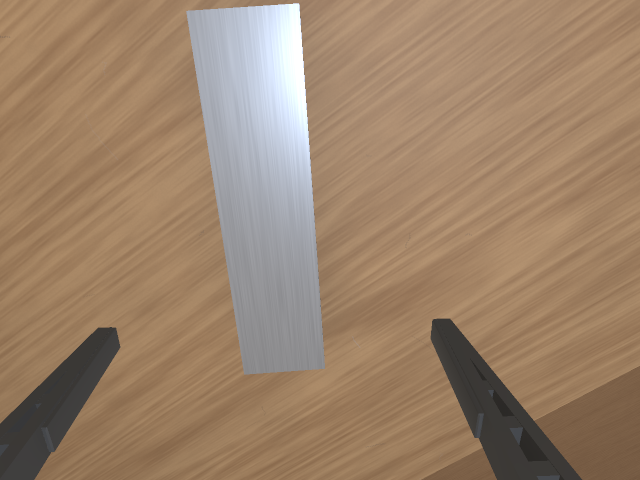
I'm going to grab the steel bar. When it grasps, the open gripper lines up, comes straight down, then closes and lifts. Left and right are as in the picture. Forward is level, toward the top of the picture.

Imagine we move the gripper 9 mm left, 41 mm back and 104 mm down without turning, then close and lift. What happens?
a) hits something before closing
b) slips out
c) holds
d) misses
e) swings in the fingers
e

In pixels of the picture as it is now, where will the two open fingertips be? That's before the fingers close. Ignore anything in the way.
[189, 288] and [358, 284]

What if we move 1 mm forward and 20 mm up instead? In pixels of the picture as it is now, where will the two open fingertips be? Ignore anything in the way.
[87, 382] and [451, 371]

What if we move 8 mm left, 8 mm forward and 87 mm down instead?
[169, 213] and [366, 209]

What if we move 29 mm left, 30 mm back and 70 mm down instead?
[126, 302] and [324, 297]
